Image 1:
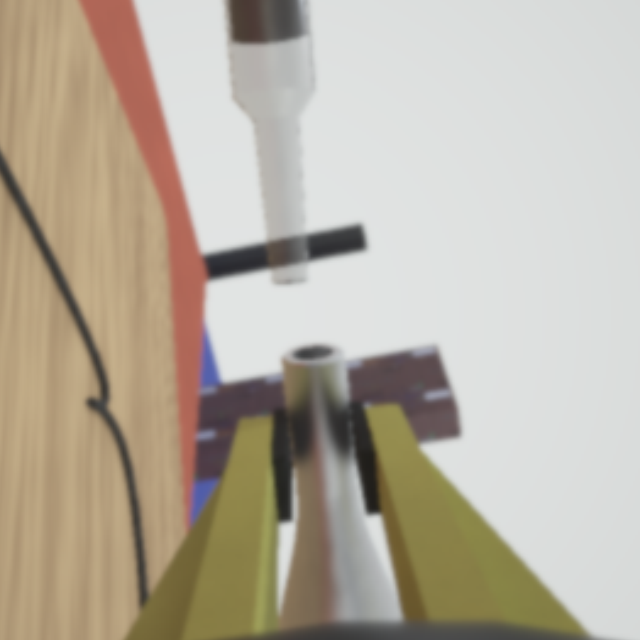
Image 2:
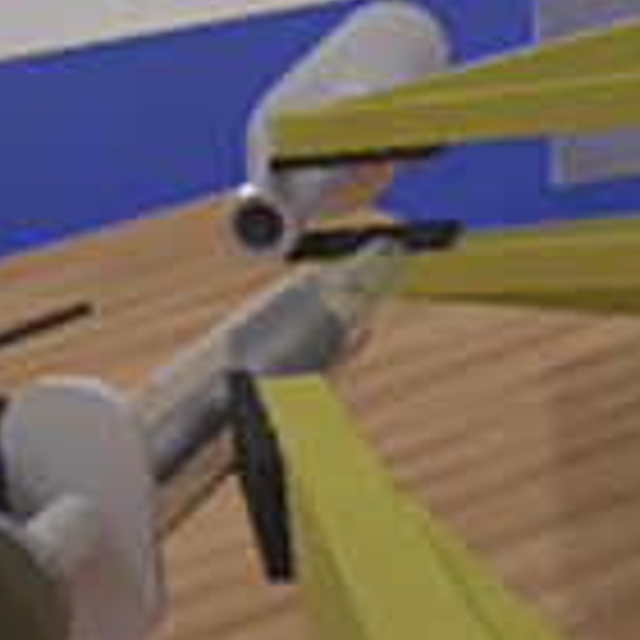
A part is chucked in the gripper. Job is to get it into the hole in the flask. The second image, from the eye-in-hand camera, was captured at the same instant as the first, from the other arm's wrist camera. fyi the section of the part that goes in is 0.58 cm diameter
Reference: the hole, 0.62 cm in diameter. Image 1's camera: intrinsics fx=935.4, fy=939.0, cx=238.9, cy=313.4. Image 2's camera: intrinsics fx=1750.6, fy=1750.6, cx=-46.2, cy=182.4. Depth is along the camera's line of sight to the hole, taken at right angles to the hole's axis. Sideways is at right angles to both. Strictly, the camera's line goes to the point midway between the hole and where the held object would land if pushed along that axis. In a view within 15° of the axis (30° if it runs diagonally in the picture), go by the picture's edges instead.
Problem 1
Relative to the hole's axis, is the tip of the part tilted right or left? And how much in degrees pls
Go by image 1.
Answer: left, 1°

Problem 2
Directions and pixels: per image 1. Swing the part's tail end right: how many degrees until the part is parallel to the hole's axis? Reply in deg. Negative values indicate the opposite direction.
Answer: -1

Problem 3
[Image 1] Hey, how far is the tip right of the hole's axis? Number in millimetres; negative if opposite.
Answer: -1.9

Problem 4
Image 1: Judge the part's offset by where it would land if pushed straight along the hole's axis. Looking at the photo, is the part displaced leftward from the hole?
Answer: Yes

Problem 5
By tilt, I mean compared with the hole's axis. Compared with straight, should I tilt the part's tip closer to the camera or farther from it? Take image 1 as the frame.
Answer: Farther from the camera.

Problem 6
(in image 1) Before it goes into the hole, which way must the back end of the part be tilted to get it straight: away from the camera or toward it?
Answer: The back end must be tilted 10° toward the camera.

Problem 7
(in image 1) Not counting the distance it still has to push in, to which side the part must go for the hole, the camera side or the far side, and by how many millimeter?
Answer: To the far side, 16.7 mm.

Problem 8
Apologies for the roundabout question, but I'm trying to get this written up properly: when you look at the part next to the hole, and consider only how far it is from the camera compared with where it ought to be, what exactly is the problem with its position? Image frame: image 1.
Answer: It's too close to the camera
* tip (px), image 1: [290, 282]
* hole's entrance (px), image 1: [312, 353]
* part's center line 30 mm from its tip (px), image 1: [269, 37]
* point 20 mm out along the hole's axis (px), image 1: [298, 219]
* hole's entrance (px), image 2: [258, 226]
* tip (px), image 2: [387, 259]
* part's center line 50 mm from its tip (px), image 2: [220, 401]
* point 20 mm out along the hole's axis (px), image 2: [225, 268]
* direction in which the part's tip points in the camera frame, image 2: [0.49, -0.20, 0.85]
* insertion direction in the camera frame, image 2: [0.34, -0.21, 0.92]
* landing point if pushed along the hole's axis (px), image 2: [402, 226]
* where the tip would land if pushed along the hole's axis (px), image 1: [302, 396]

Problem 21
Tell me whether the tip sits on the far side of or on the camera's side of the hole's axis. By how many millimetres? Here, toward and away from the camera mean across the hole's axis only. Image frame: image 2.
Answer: camera's side, 9.0 mm

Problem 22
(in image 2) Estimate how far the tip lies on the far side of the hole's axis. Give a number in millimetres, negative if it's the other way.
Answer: -9.0
